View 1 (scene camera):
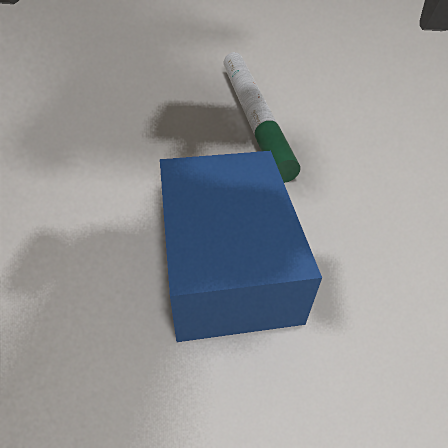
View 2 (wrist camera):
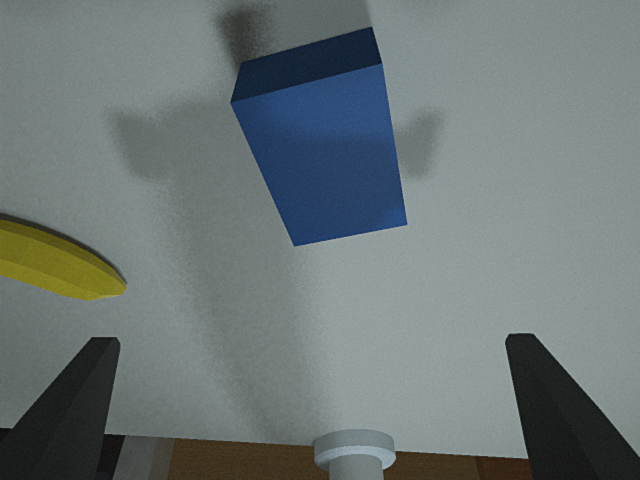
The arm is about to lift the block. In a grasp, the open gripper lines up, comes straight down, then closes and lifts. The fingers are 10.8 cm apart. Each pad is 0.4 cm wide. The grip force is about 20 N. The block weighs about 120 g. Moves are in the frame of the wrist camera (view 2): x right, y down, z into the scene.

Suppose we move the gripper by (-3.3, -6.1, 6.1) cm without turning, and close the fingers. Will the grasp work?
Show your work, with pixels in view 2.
Open fingertips: (107, 159) and (364, 158)
Their height above the table: 2.0 cm
Way in: a finger hits the block at (367, 173).
Answer: No

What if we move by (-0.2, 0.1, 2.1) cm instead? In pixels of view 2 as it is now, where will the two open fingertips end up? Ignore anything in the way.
(143, 328) and (472, 326)

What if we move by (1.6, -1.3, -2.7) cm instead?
(131, 307) and (636, 303)
